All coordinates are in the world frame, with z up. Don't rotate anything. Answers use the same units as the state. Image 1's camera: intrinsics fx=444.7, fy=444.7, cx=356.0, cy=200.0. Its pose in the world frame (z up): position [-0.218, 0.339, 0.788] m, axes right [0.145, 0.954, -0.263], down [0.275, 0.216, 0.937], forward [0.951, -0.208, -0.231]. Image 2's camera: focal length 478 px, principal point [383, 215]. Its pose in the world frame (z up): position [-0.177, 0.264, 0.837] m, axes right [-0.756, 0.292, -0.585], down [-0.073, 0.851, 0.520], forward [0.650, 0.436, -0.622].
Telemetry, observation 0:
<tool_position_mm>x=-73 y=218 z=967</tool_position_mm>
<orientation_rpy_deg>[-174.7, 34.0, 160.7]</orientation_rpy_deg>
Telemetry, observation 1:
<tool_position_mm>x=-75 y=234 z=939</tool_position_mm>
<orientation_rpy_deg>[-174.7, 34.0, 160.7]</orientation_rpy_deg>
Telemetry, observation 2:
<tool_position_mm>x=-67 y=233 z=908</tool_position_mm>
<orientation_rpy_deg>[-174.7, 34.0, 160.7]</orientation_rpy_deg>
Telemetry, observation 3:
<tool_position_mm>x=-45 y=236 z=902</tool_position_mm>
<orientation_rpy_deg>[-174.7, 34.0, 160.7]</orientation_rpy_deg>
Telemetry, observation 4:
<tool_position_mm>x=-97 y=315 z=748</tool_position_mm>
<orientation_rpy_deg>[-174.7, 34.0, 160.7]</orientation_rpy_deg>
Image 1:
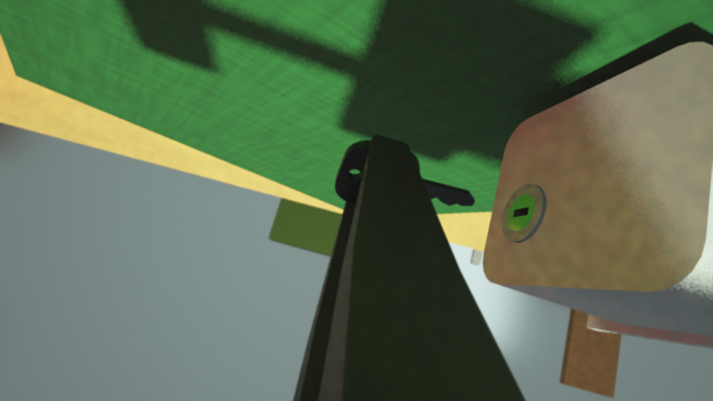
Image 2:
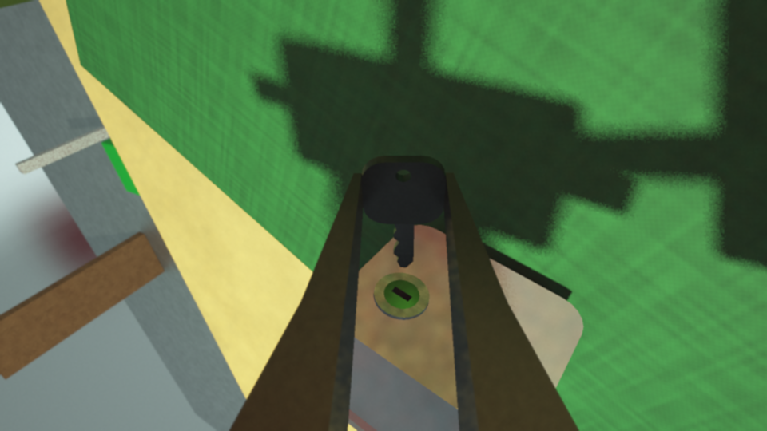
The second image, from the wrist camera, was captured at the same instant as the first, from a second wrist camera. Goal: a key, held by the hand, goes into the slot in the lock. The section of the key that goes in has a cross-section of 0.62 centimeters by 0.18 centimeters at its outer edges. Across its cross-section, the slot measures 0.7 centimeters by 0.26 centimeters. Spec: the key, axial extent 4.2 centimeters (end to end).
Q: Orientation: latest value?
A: [-174.7, 34.0, 160.7]
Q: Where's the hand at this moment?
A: x=-97 y=315 z=748
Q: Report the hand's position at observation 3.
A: x=-45 y=236 z=902
